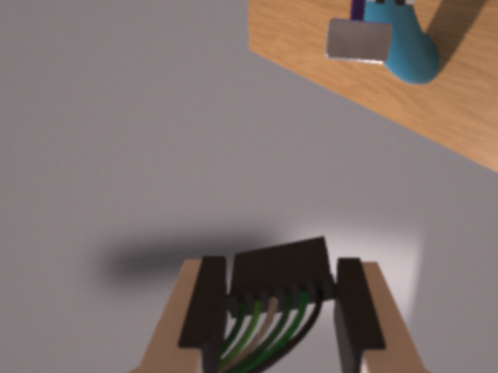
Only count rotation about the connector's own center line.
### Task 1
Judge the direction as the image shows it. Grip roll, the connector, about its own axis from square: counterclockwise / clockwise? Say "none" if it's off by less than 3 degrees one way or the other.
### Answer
counterclockwise
